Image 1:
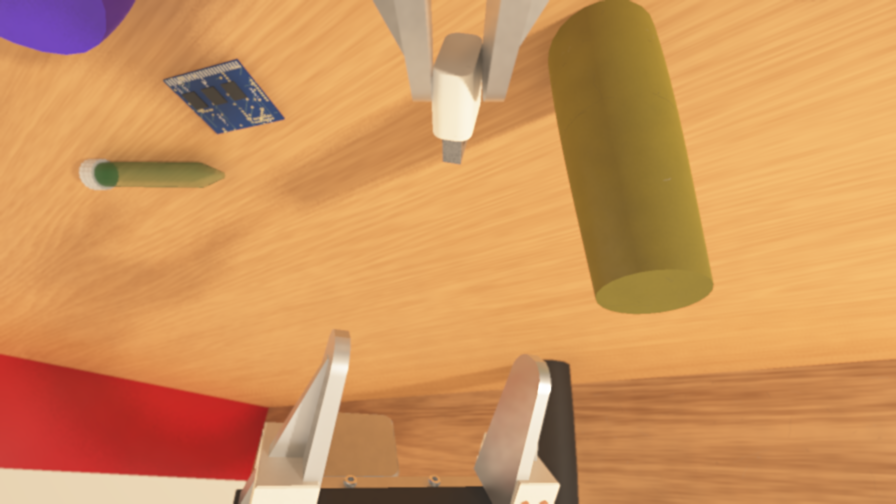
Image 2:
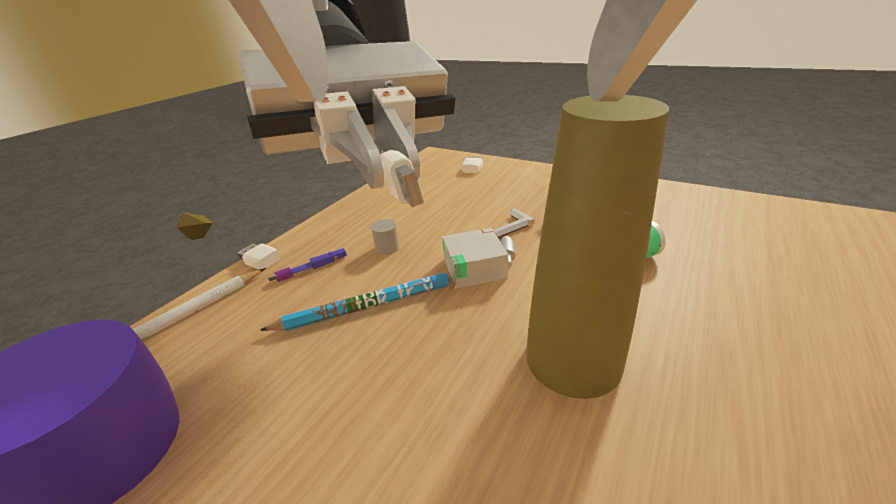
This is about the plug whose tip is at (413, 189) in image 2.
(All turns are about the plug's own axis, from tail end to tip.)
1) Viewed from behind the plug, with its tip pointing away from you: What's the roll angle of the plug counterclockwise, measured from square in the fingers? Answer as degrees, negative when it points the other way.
-12.0
